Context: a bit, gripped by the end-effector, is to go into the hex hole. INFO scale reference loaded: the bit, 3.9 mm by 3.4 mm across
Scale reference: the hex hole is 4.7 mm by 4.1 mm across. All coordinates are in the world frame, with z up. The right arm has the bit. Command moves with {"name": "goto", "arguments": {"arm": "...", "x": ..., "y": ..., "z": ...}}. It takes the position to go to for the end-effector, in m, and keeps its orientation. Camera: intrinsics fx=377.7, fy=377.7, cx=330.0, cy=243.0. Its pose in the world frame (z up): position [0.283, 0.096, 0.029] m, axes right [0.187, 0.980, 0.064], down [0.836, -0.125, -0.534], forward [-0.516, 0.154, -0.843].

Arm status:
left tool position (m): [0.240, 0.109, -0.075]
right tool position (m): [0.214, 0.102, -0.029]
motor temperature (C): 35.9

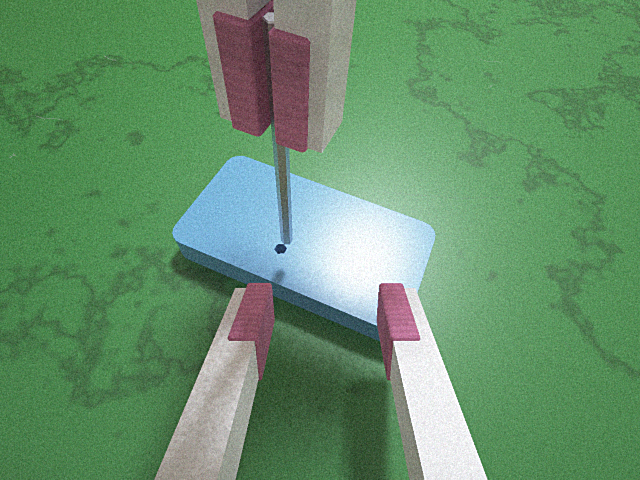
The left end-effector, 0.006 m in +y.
{"name": "goto", "arguments": {"arm": "left", "x": 0.240, "y": 0.115, "z": -0.075}}
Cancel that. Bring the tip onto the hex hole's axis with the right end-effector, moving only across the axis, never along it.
{"name": "goto", "arguments": {"arm": "right", "x": 0.210, "y": 0.100, "z": -0.029}}
